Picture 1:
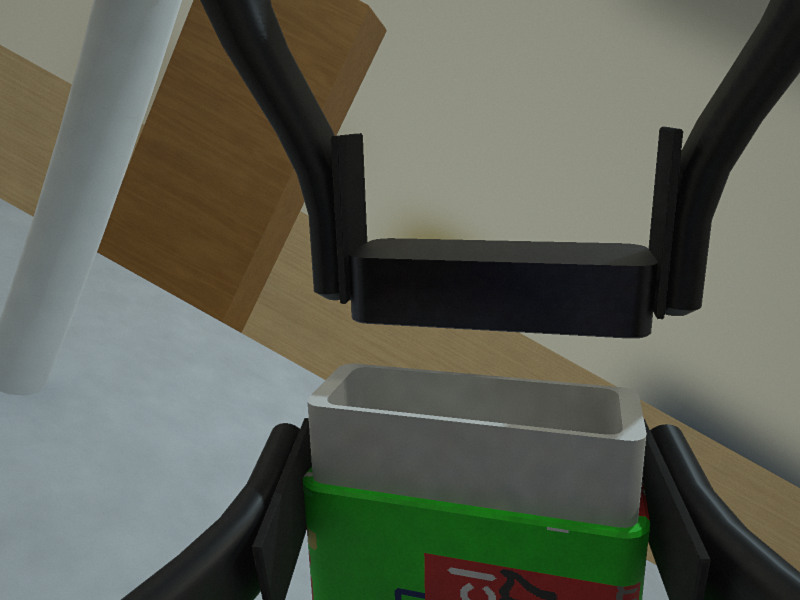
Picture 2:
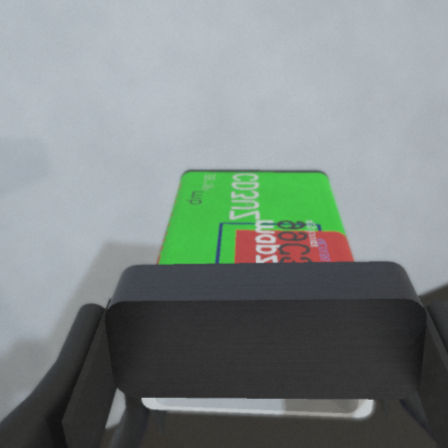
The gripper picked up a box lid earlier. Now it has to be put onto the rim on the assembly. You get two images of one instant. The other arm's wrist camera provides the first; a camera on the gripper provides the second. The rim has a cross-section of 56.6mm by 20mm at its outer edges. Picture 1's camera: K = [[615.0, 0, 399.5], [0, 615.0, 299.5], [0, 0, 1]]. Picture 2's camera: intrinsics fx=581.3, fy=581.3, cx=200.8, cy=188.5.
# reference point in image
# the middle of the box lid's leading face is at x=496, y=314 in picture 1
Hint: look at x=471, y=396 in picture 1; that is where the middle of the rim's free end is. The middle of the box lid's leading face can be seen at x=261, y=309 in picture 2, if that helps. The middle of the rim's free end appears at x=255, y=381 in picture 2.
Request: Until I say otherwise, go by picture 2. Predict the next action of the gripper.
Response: Roll the box lid 2.3° clockwise, as seen from its tail end. Move the box lid 1.5 mm to the left and 26.1 mm further from the camera. Then slide it straight on.
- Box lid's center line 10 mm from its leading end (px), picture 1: x=497, y=268
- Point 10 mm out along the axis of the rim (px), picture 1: x=472, y=343
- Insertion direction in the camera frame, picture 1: [0.02, 0.96, 0.28]
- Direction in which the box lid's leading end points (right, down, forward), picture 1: [0.02, 0.96, 0.27]
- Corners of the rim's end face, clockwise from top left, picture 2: x=137, y=344, x=379, y=352, x=371, y=418, x=142, y=408
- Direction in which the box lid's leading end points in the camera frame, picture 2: [0.08, -0.39, 0.92]
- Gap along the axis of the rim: 7.2 mm
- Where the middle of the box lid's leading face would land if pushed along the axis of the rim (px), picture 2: x=260, y=290
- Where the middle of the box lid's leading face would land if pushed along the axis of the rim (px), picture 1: x=496, y=346
